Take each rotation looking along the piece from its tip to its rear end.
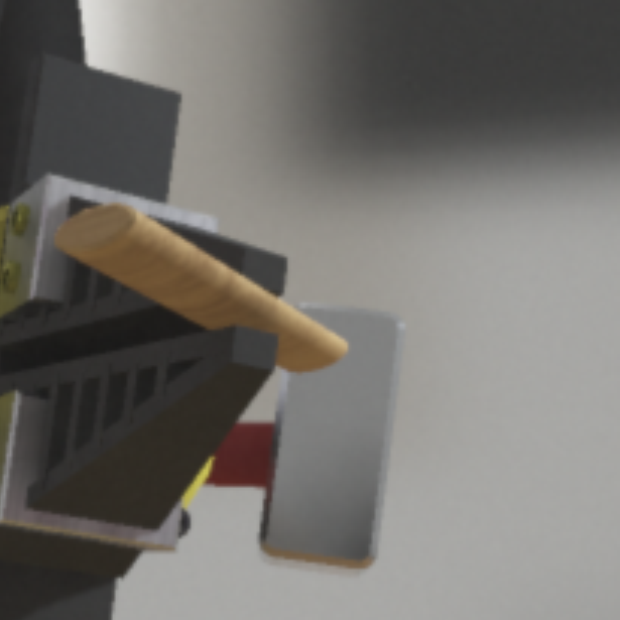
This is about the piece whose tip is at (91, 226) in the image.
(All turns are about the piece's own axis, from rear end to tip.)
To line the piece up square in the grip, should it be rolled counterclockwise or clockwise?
clockwise
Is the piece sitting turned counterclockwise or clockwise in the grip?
counterclockwise
